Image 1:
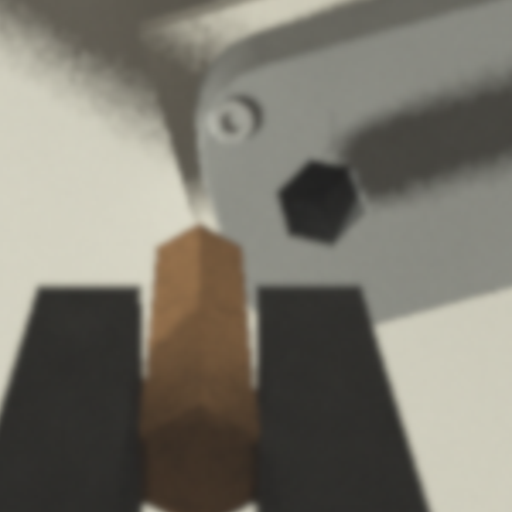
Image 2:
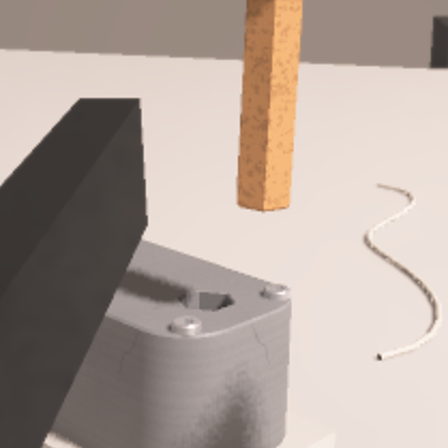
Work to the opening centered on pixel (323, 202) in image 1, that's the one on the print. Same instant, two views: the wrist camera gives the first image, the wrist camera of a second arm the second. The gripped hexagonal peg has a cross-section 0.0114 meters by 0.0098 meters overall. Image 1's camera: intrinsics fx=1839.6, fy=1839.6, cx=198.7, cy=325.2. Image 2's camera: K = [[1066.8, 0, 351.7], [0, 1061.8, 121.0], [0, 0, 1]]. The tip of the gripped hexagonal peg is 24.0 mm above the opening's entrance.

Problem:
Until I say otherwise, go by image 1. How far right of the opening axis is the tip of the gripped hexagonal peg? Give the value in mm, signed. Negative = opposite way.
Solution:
-16.0
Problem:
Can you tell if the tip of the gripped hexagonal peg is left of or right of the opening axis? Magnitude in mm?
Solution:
16.0 mm left
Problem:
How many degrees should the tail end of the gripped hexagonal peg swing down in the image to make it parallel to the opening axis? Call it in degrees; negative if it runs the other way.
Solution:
-1
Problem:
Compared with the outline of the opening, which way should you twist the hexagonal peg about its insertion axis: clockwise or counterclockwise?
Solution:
Twist it counterclockwise.
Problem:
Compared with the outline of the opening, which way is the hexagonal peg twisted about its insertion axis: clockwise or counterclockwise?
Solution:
It's twisted clockwise.
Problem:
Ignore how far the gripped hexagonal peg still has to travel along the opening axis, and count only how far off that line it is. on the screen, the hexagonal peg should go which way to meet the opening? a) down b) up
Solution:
b
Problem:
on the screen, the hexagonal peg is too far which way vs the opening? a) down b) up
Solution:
a
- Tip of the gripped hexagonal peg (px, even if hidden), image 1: (199, 269)
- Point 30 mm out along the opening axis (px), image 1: (344, 262)
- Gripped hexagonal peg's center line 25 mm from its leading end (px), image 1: (199, 334)
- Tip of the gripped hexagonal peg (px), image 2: (262, 204)
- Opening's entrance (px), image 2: (206, 300)
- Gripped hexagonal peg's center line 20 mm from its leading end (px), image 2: (268, 100)
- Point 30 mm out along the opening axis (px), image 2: (210, 156)
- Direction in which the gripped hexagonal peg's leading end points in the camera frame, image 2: [-0.07, 0.98, 0.20]
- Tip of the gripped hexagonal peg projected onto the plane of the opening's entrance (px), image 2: (257, 324)
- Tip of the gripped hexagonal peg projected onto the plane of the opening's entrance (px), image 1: (196, 221)
